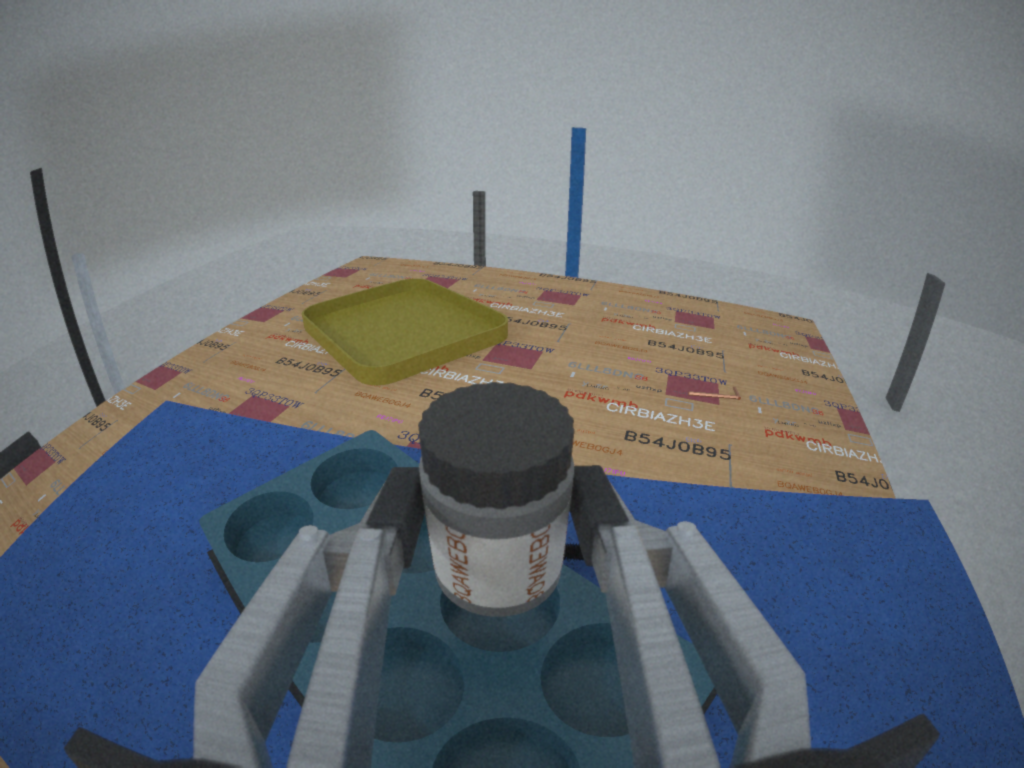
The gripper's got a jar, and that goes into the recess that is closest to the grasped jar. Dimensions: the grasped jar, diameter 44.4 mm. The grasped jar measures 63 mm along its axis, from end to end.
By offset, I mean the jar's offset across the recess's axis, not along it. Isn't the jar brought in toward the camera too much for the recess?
Yes
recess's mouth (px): [500, 600]
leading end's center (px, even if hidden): [498, 567]
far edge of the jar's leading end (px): [497, 526]
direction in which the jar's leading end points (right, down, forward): [-0.01, 0.86, 0.51]
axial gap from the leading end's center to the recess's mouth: 30.4 mm
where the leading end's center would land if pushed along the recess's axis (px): [498, 612]
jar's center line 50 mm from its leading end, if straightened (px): [496, 460]
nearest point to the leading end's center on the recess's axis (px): [499, 554]
